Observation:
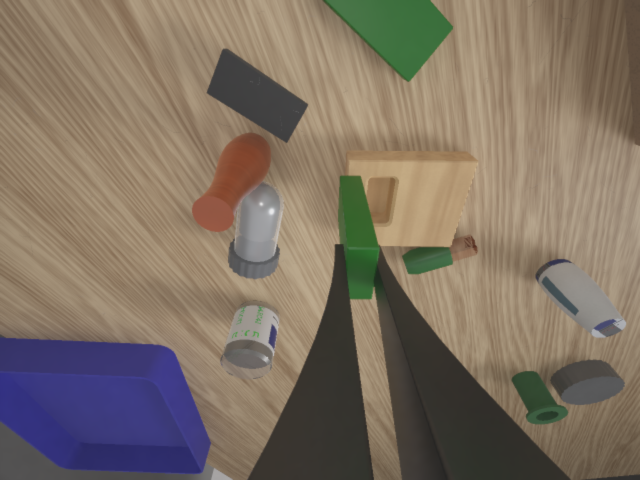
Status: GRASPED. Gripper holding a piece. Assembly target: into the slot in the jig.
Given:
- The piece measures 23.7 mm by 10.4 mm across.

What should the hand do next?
Shift the piece 14.4 mm right and 9.1 mm farther from the camera. Then slide it straight in.
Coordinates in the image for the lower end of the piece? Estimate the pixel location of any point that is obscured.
(348, 197)
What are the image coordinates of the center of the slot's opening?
(379, 202)
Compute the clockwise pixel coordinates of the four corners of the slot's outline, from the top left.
(368, 178), (396, 178), (389, 224), (363, 224)
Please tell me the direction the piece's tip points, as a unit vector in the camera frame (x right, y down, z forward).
[0.01, -0.58, 0.82]
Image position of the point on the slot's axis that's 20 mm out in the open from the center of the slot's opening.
(386, 223)
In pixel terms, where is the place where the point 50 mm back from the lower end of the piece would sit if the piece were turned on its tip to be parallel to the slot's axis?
(358, 259)
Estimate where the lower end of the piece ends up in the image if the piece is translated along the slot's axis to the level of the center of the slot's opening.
(348, 194)
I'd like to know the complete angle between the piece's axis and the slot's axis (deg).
0 degrees
